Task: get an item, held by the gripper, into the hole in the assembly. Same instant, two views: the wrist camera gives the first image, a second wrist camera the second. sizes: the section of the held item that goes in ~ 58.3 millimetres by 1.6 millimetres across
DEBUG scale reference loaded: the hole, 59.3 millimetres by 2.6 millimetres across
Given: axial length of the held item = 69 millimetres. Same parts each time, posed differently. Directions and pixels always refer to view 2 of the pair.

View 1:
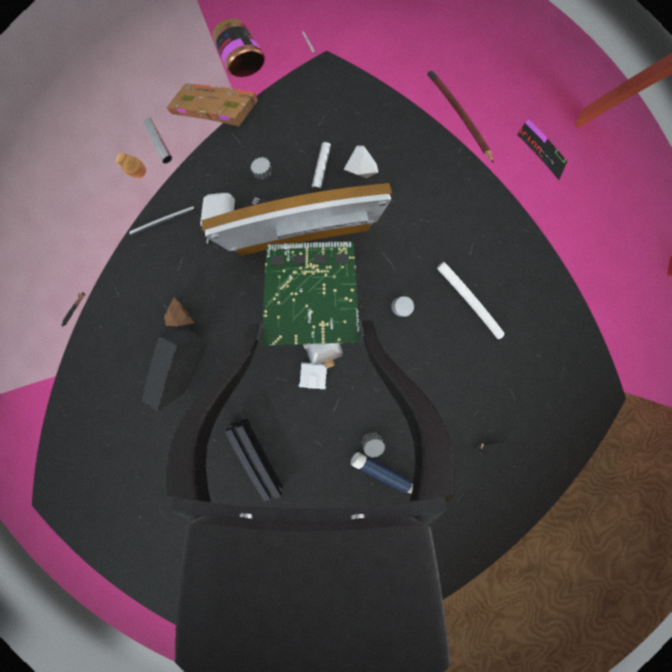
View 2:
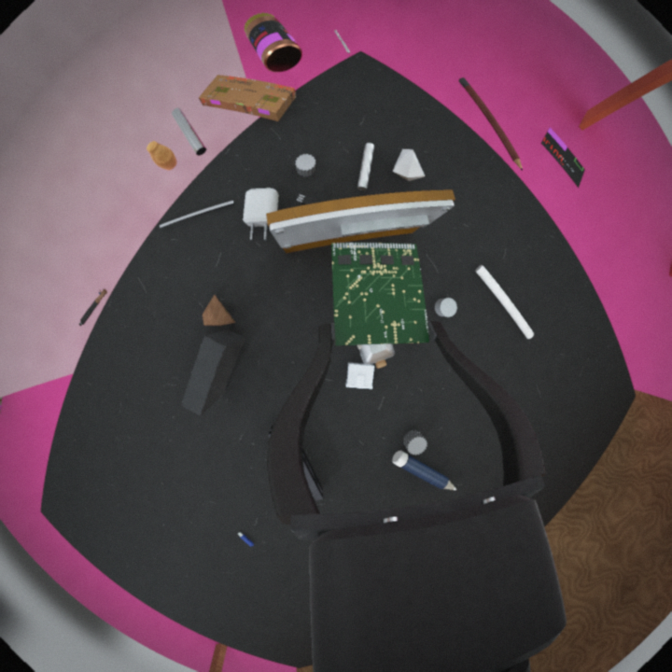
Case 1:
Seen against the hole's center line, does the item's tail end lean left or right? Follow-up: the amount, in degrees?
4° left

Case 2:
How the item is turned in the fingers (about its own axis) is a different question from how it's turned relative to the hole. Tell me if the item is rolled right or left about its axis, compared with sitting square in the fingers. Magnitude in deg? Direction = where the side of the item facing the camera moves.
0°

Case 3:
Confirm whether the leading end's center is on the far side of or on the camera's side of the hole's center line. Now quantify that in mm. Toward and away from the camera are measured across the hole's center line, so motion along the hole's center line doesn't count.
5 mm to the camera's side

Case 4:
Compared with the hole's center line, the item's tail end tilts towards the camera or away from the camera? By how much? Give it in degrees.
20° towards

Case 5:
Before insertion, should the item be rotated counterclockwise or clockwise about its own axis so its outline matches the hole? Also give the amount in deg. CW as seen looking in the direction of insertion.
0°

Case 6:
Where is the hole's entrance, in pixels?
(386, 229)

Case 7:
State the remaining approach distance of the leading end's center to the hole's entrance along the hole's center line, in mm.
9 mm

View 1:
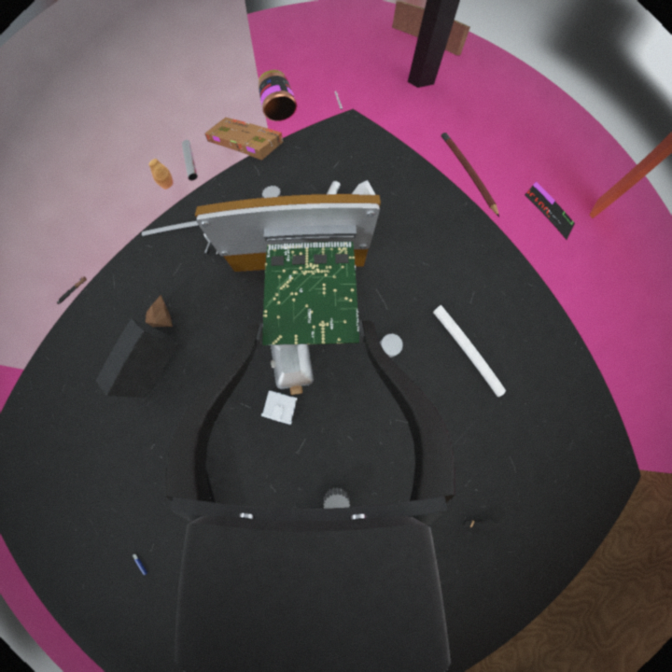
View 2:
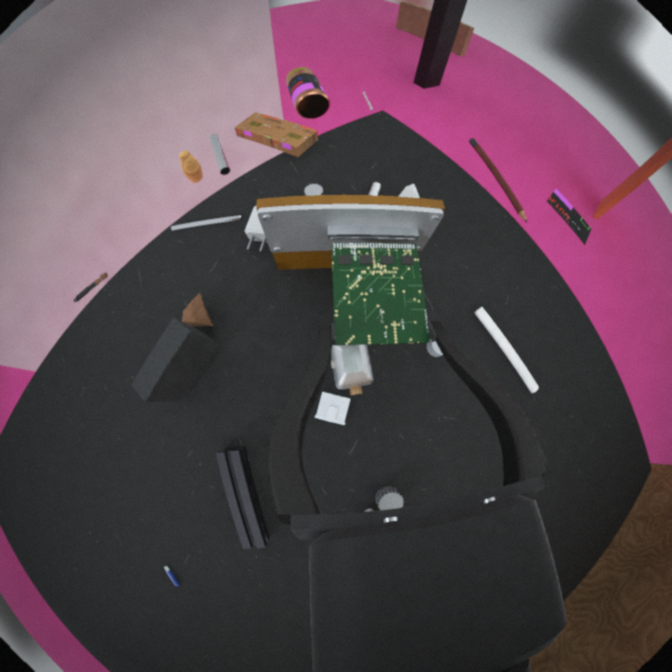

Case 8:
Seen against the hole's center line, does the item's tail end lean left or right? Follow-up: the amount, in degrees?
0°

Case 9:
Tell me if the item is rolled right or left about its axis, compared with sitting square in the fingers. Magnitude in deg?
0°

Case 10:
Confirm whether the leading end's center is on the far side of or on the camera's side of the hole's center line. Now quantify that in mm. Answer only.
0 mm

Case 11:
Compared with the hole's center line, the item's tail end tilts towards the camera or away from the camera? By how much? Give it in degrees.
0°

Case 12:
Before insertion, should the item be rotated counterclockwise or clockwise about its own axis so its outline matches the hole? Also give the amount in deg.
0°

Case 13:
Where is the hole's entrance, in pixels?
(374, 236)

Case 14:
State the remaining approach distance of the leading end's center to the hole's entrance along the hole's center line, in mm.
5 mm

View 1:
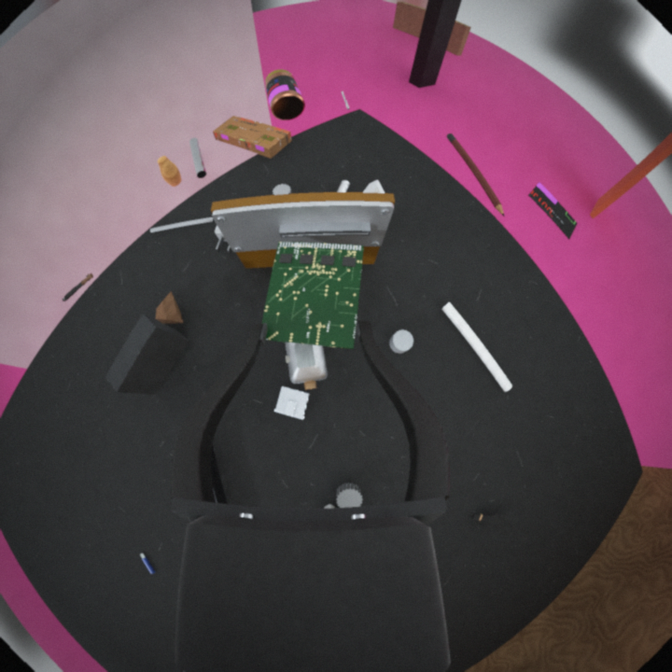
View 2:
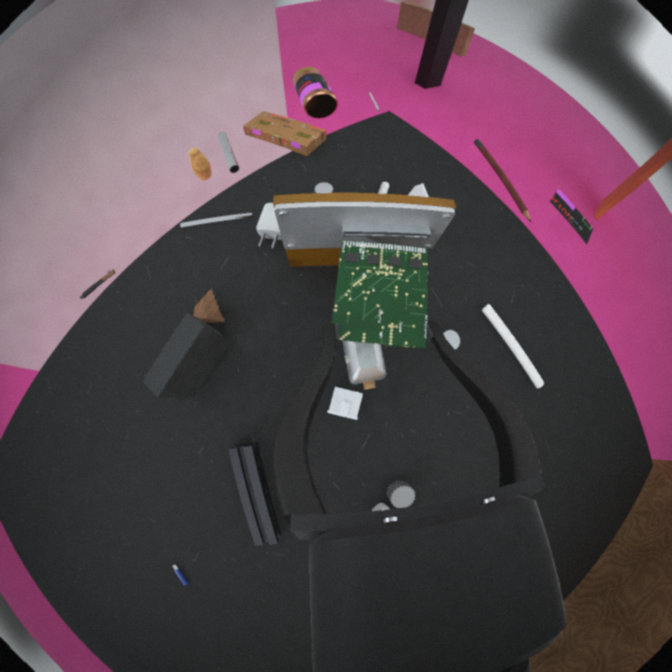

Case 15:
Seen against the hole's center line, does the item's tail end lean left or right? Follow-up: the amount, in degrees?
9° left

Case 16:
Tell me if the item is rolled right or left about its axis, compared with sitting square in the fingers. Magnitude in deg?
7° left

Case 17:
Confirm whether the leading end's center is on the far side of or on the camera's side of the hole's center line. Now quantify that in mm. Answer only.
3 mm to the camera's side

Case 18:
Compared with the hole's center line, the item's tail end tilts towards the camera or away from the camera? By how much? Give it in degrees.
2° towards

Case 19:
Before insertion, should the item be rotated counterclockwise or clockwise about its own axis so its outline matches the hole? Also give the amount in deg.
7° clockwise

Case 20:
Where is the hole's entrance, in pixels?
(387, 234)

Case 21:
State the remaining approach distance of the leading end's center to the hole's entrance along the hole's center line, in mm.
10 mm

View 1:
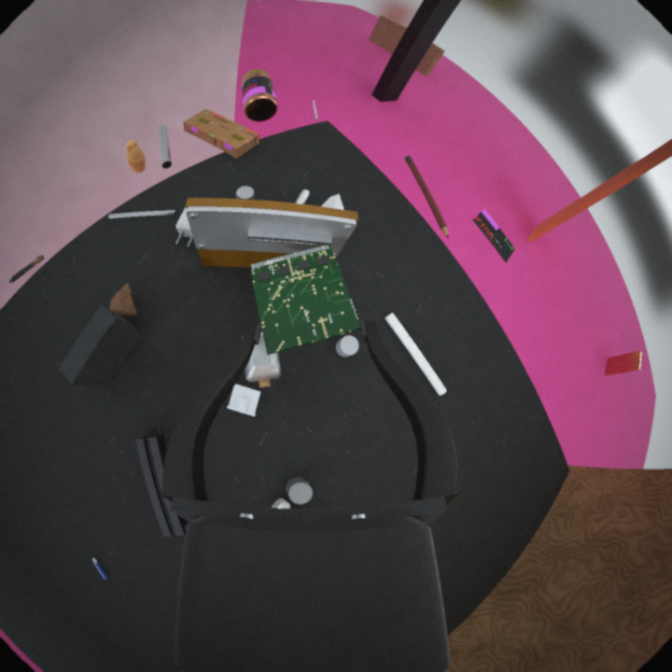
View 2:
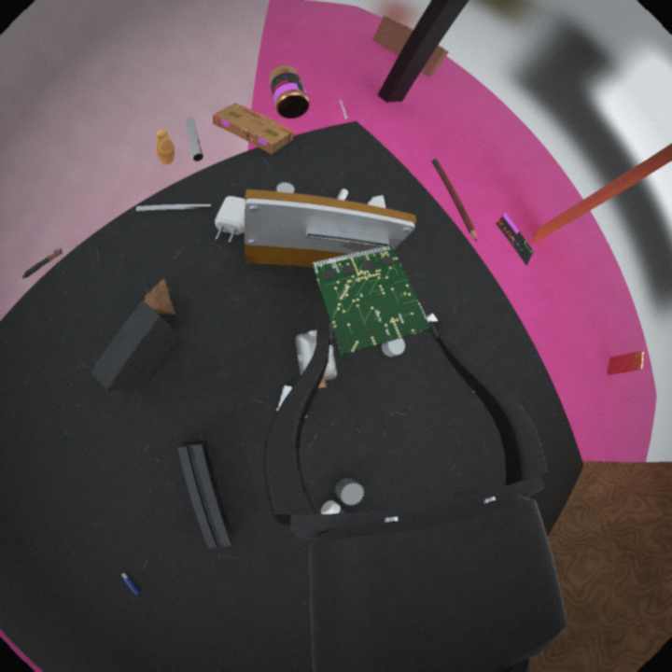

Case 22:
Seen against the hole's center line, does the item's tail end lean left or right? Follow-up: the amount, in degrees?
15° right

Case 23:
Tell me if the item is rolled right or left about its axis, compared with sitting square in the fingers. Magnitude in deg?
1° left

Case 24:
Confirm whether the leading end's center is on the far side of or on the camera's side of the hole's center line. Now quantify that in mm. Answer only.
4 mm to the camera's side

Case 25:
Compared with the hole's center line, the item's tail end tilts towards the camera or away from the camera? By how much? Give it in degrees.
9° towards

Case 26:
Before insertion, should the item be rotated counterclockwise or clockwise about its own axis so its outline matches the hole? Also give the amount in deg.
15° clockwise

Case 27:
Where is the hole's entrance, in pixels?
(349, 240)

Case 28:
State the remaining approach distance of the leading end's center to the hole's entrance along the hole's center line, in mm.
14 mm

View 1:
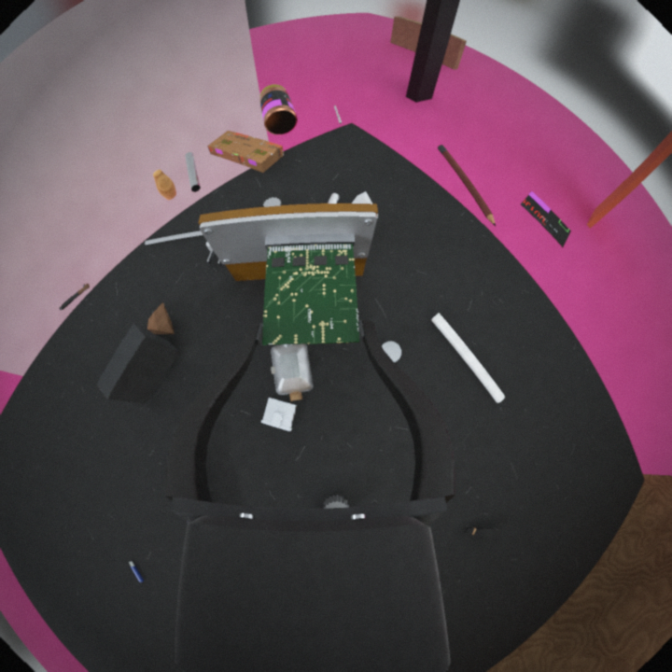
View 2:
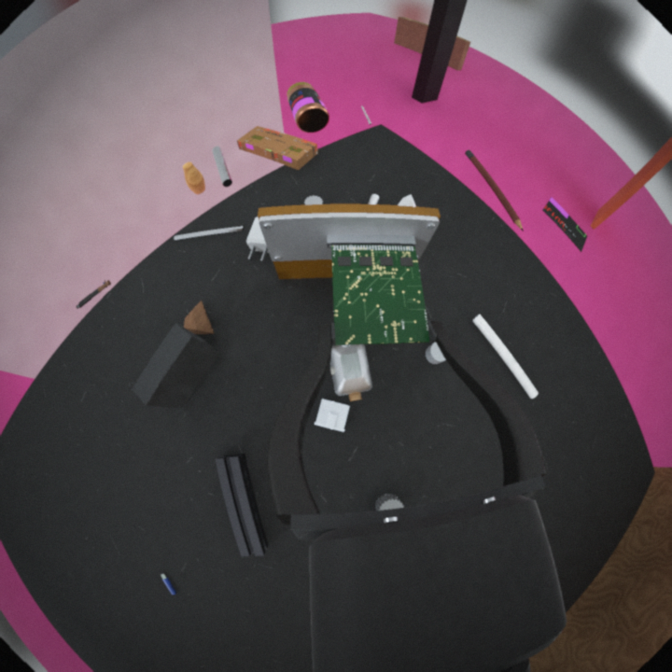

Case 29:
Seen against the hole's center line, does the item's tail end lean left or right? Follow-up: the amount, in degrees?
0°

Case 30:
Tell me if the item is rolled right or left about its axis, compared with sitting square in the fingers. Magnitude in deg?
0°

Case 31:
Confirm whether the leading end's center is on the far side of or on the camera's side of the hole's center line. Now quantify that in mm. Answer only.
4 mm to the camera's side

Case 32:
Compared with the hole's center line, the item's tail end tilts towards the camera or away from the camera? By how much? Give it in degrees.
0°

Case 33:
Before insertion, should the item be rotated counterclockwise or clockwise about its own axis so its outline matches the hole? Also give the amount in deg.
0°

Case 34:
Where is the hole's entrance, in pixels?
(372, 245)

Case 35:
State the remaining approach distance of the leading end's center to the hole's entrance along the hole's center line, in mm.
3 mm
